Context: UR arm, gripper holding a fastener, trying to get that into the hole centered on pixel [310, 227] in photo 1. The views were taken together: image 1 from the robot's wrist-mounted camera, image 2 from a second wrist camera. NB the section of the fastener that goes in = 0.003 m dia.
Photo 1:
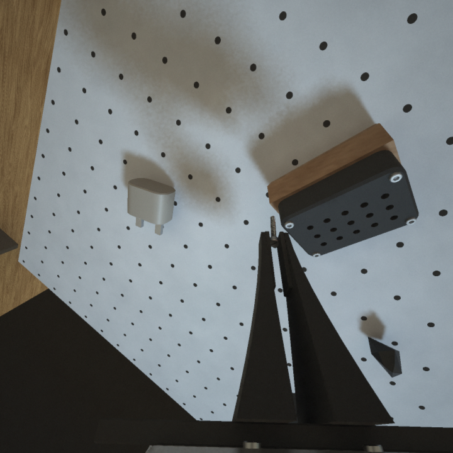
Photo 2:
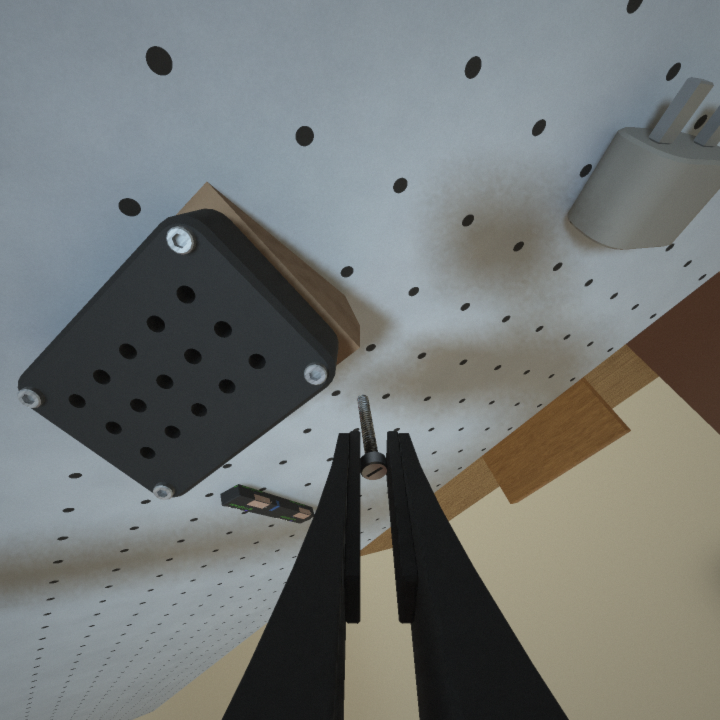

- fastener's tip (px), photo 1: (272, 217)
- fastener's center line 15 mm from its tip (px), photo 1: (273, 233)
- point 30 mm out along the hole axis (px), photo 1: (321, 268)
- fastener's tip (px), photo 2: (362, 398)
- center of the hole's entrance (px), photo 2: (257, 361)
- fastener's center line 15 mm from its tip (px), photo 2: (369, 442)
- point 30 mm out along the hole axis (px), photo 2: (216, 437)
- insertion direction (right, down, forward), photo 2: [0.00, -0.44, 0.90]
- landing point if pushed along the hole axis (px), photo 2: (362, 395)
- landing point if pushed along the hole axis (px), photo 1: (272, 215)
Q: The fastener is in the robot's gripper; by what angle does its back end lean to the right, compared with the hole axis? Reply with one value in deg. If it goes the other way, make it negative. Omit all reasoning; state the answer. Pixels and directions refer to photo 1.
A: -2.3
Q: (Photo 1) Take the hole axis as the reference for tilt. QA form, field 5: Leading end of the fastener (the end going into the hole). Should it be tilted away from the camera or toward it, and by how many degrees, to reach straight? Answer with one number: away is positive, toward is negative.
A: -10.3°
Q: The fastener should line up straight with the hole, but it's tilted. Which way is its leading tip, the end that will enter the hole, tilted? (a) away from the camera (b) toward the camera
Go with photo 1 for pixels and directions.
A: a
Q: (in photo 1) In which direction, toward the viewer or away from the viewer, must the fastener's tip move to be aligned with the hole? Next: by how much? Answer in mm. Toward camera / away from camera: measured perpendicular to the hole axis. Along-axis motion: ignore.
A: 18.1 mm away
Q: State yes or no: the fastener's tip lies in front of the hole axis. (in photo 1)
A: yes
